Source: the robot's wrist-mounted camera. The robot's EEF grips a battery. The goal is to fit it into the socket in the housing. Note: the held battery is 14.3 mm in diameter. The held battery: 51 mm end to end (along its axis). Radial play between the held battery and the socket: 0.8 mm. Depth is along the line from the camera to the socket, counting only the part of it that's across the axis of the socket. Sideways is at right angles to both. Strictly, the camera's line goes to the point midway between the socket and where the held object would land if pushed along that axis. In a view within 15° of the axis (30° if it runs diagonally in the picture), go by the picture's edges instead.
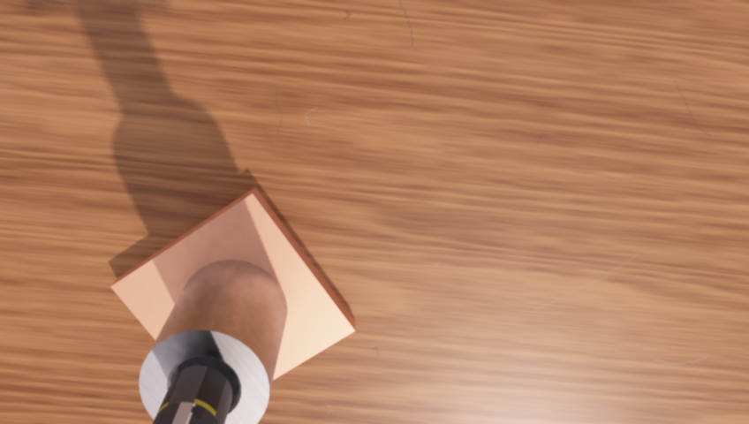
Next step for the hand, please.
It's lined up and straight, so slide it straight in.
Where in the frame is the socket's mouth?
(204, 388)
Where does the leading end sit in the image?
(201, 392)
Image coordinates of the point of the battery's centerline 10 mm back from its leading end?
(192, 416)
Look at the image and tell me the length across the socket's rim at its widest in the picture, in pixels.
69
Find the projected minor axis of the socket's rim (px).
59
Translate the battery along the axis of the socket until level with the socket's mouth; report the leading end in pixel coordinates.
(203, 386)
